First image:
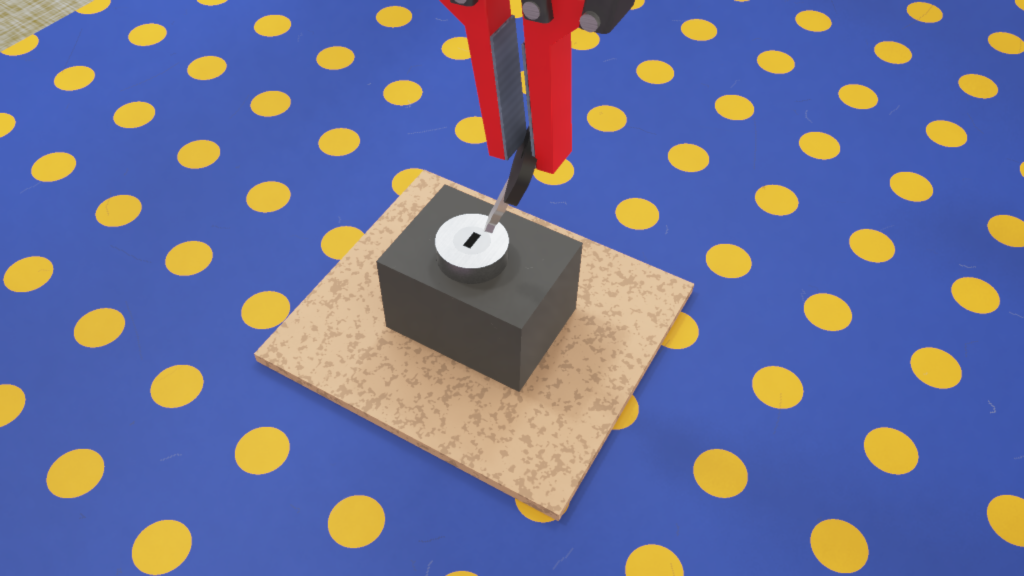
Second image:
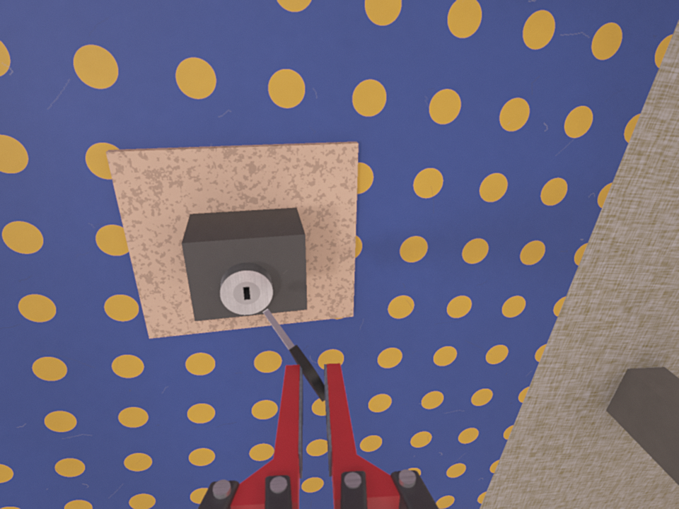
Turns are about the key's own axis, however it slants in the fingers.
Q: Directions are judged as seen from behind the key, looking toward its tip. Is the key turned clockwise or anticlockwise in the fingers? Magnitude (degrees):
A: 18.0° anticlockwise

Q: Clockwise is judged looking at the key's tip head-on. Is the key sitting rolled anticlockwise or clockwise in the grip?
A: clockwise
